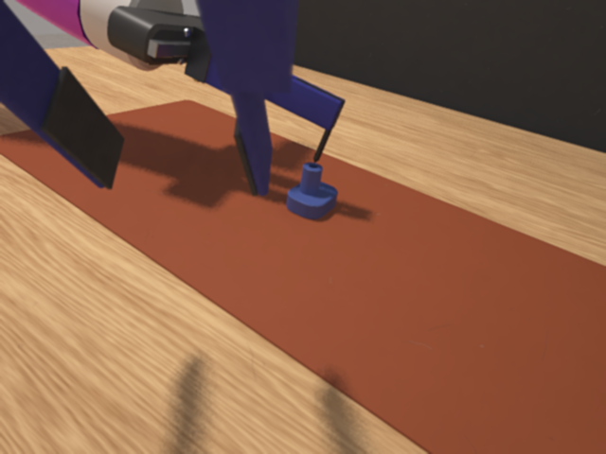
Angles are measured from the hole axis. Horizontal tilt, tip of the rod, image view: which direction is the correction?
Right

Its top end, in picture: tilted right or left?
right
